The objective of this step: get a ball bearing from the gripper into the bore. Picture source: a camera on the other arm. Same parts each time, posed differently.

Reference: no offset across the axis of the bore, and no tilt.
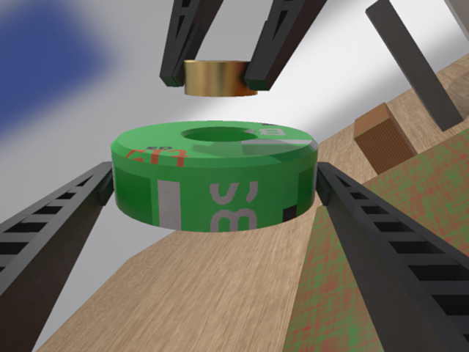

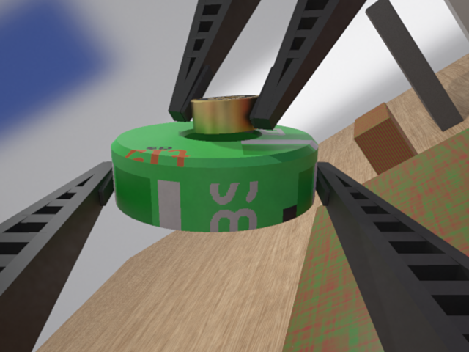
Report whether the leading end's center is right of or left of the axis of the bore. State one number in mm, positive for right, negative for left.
2
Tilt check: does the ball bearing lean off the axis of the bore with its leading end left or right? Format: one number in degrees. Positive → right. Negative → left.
4.5

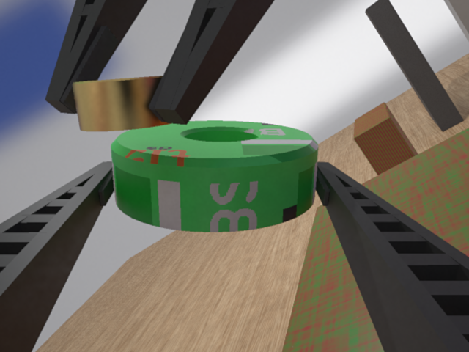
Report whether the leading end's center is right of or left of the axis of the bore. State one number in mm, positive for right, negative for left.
-20
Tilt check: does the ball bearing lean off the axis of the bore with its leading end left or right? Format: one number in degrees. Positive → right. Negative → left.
4.4

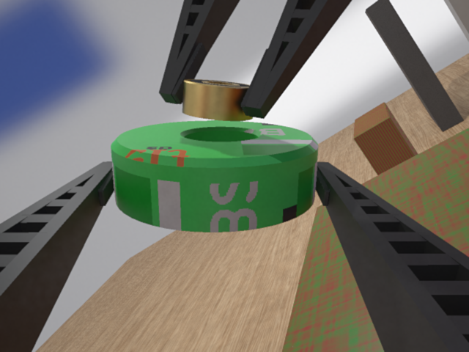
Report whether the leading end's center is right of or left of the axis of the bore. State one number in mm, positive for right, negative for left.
-1
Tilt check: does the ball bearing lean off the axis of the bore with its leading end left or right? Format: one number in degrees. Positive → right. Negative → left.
-5.0

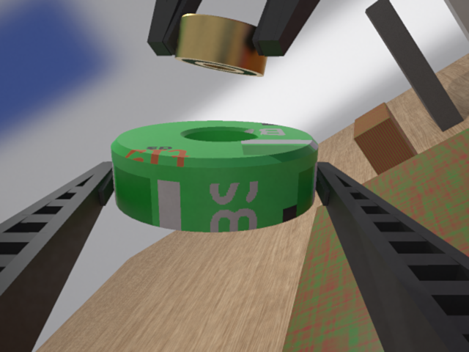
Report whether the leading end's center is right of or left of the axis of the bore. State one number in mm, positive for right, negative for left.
0
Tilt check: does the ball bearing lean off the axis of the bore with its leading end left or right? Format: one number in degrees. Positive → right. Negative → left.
-10.7

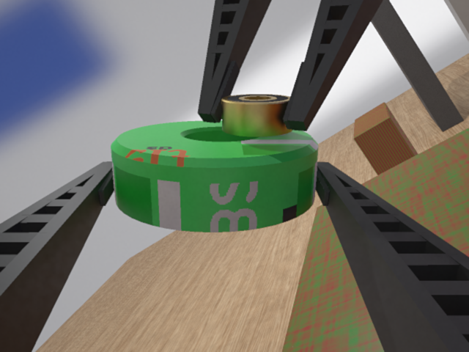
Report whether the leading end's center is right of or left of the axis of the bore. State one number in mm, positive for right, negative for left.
10
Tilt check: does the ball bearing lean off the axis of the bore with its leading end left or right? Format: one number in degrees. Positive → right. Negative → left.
1.1

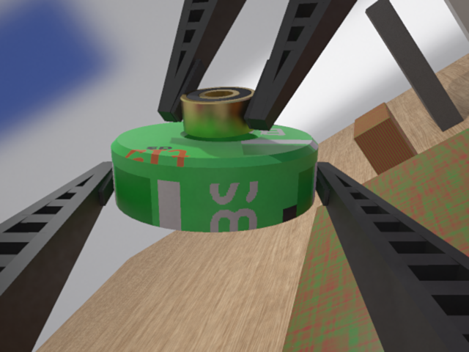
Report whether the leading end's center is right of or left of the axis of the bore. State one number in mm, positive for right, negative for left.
0
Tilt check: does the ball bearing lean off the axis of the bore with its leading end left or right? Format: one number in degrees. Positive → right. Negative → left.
3.7

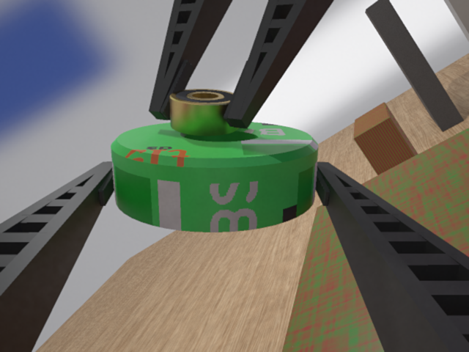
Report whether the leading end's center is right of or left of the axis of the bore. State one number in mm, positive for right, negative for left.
-5
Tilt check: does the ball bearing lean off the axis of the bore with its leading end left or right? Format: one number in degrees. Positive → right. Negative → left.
-1.6
